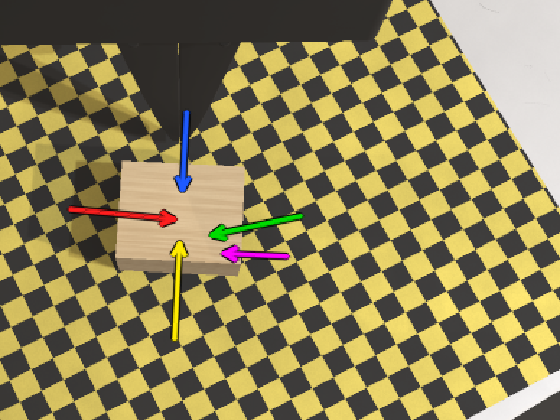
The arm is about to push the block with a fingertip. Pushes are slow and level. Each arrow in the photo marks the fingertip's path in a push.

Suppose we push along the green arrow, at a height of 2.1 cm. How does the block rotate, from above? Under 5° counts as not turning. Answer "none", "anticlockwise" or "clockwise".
clockwise
